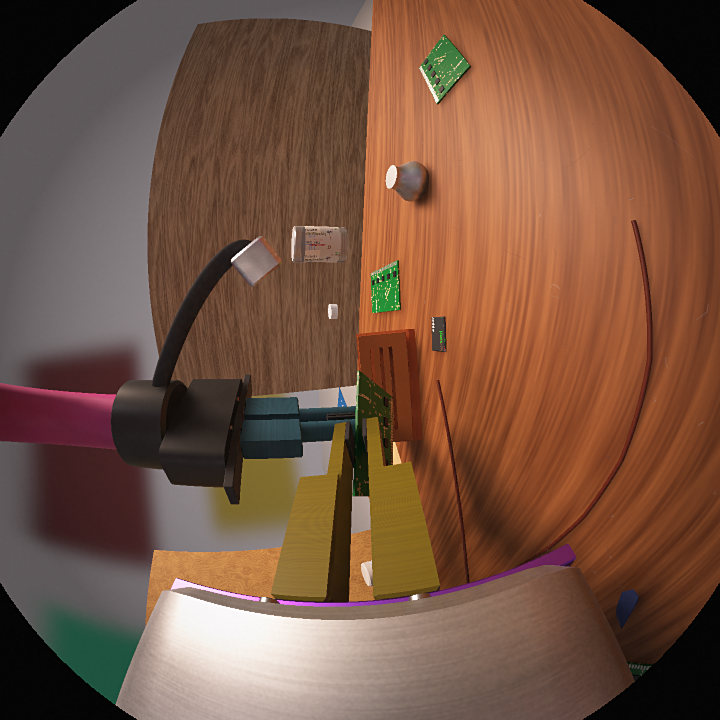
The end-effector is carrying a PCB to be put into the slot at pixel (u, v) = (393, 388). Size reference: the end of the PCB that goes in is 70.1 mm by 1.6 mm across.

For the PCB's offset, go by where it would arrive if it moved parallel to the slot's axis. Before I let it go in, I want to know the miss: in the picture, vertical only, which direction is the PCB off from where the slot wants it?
Down
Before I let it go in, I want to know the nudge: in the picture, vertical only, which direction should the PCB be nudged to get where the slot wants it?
Up
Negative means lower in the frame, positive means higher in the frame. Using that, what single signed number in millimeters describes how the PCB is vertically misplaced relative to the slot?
-32.3 mm
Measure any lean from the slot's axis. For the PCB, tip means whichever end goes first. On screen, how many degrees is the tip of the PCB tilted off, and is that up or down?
27°, down
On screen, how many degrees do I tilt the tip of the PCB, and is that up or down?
27°, up
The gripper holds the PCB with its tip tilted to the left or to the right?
The tip is tilted to the right.
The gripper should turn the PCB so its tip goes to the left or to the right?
So the tip goes to the left.
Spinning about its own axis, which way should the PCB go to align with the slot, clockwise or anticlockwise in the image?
It should go clockwise.
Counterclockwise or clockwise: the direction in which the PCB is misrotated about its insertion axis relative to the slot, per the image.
counterclockwise
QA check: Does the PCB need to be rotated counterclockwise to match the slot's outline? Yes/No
No
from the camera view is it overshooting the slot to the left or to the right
to the right
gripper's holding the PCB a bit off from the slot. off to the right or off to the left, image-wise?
to the right
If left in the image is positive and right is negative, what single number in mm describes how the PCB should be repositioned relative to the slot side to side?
+3.9 mm
